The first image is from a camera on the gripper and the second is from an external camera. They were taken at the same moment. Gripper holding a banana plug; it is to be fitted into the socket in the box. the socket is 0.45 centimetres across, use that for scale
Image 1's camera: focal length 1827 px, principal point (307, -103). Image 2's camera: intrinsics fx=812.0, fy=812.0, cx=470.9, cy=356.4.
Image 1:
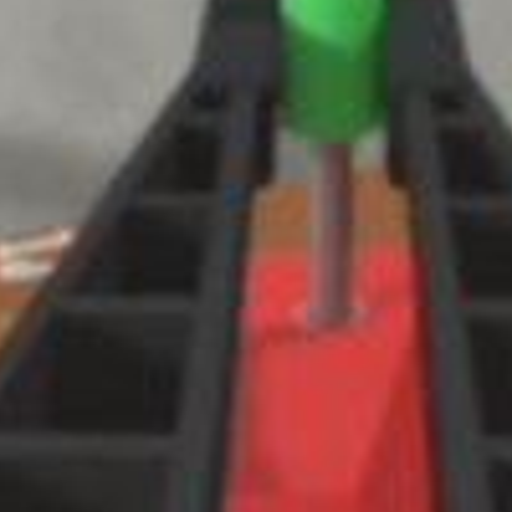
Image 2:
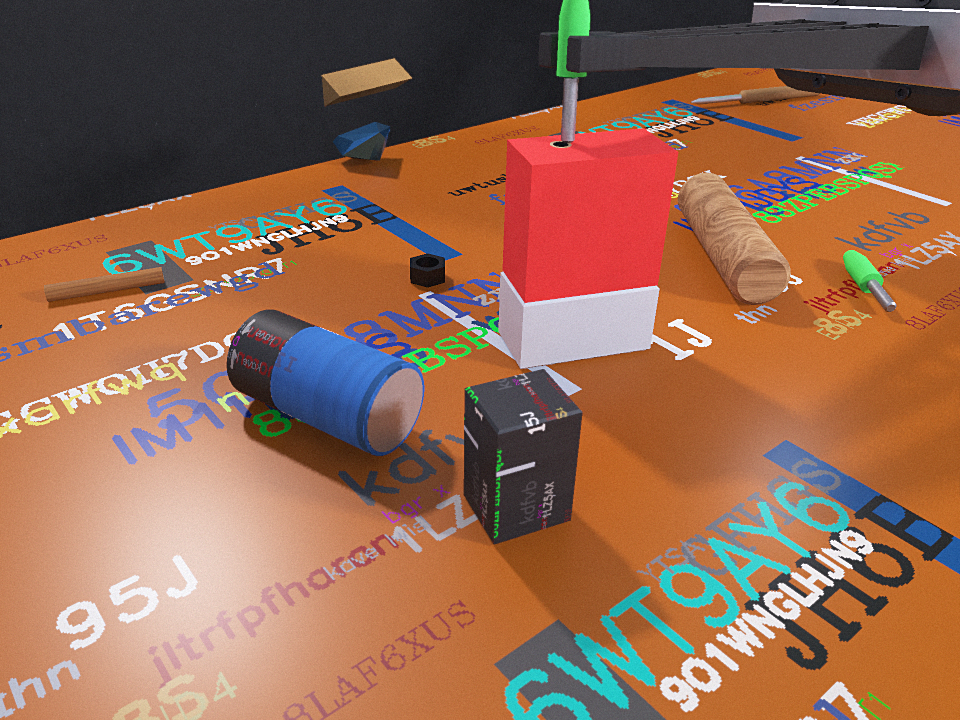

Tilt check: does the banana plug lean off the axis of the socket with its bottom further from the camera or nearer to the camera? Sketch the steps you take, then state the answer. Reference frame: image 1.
If it were straight, the banana plug would be seen about 66° from end-on
It's seen about 62° from end-on
Its top leans 66 - 62 = 4° nearer to the camera, so its bottom points further from the camera
Final answer: Further
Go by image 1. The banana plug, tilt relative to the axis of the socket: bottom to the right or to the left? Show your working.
Bottom at (329, 319)
20 mm back along its center line: (330, 100)
If it were straight, that would be at (298, 96)
The difference has a component of 31.3 px to the right
At about 12.06 px/mm, that's 31.3 / 12.06 = 2.6 mm
Its top leans asin(2.6 / 20) = 7° that way, so its bottom points to the left
Final answer: Left
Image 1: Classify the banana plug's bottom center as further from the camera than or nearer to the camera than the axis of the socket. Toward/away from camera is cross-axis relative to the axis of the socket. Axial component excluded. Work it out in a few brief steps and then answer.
Image 1: bottom at (329, 319), socket at (329, 312)
Image 2: bottom at (567, 142), socket at (560, 144)
Let g be the gap along the axis, d the offset away from image 1's camera, and s the offset to the right in image 1
s ≈ -0.1 mm
In image 1 it looks -0.6 mm out along the axis: 0.91 g + 0.41 d = -0.6
In image 2 it looks 1.9 mm across the axis (right is positive): -0.8 d - 0.6 s = 1.9
Solving: g = 0.4 mm, d = -2.3 mm
Final answer: Nearer
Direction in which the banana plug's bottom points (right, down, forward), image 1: [0.00, 0.97, 0.26]
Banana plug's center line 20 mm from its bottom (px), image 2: (571, 68)
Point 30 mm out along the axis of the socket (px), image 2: (568, 33)
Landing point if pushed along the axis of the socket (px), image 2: (567, 143)
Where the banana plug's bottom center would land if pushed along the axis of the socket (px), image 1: (329, 323)
